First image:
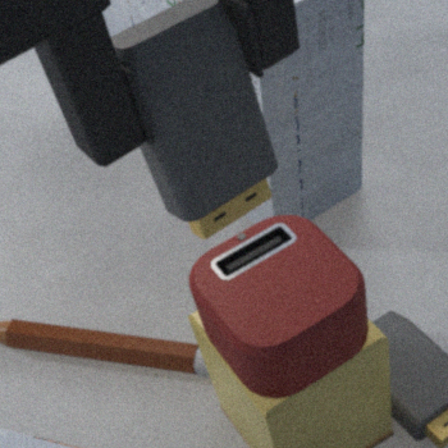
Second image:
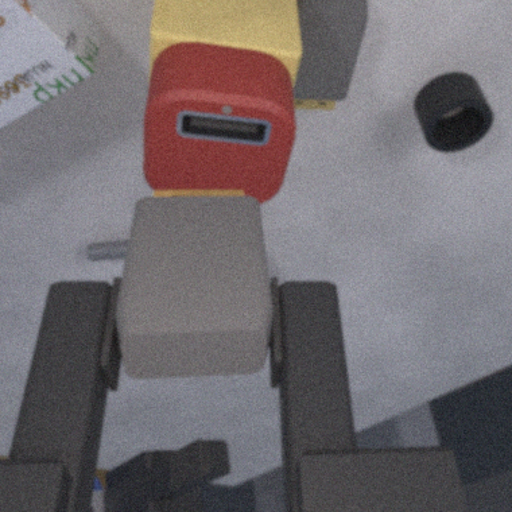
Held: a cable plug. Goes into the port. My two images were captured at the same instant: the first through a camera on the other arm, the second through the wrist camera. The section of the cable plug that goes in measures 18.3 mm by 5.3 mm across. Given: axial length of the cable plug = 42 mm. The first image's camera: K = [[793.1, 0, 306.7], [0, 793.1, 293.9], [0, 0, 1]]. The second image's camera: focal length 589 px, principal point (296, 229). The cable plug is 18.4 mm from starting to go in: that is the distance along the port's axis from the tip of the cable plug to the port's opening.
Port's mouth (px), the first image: (253, 250)
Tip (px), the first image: (233, 214)
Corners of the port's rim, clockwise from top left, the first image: (214, 263), (280, 225), (293, 238), (226, 277)
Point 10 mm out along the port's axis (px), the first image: (247, 221)
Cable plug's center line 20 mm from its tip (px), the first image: (202, 131)
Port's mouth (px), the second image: (224, 128)
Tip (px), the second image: (199, 200)
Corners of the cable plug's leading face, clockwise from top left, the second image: (152, 189), (244, 189), (243, 210), (154, 211)
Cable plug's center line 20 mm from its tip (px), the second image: (197, 261)
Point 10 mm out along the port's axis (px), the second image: (223, 160)
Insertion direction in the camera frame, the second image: [-0.06, -0.78, 0.63]
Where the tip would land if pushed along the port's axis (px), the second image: (202, 139)
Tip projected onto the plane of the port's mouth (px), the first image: (247, 270)
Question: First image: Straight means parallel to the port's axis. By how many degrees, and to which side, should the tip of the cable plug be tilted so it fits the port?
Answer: 5° to the left
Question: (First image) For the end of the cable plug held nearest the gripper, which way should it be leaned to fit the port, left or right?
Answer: right
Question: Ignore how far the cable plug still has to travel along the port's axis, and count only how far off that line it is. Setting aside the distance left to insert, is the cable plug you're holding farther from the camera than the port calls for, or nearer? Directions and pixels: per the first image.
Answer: Nearer
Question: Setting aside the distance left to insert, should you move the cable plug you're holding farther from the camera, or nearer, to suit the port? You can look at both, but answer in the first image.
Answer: Farther
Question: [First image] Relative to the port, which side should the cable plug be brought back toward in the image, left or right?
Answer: Right
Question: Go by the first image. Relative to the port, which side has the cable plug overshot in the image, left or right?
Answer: Left
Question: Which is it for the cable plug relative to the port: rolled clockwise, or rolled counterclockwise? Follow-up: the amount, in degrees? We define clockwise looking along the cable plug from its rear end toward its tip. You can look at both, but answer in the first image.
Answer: 7 degrees counterclockwise
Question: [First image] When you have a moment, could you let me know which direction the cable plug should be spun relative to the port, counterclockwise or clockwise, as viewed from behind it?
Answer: Clockwise
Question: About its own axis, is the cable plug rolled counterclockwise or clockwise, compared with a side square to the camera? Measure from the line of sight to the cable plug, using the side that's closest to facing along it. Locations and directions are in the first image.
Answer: Counterclockwise
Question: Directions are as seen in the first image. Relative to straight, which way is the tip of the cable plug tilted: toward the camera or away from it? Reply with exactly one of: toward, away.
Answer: toward
